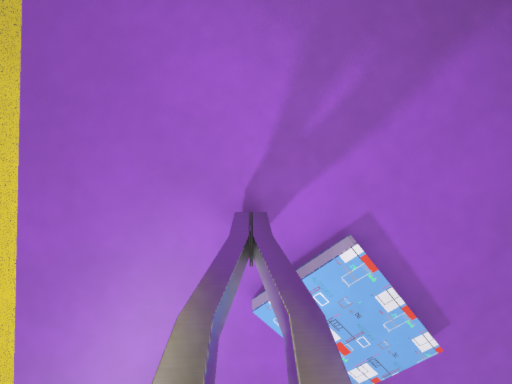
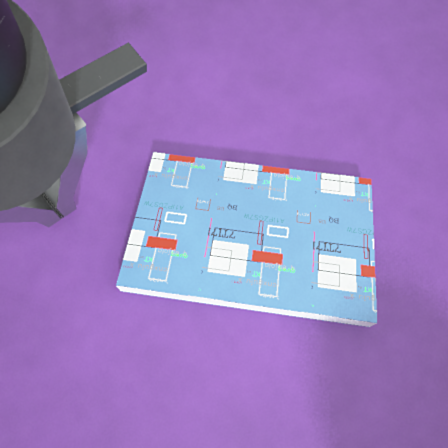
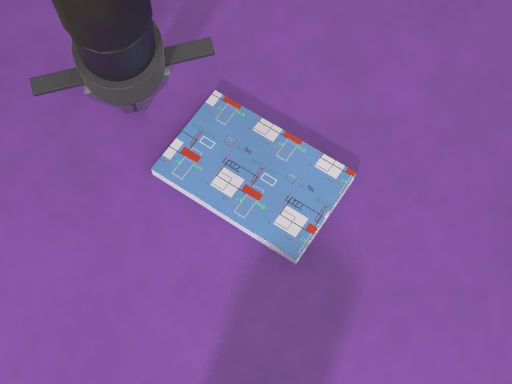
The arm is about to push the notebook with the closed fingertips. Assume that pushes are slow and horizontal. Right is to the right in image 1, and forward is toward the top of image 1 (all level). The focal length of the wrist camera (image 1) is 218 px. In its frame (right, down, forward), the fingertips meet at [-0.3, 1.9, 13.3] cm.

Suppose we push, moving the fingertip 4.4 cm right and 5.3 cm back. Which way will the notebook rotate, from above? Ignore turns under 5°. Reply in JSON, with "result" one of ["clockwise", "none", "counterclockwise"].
{"result": "none"}

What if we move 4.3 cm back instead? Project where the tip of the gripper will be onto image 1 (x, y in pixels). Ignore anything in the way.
[251, 278]
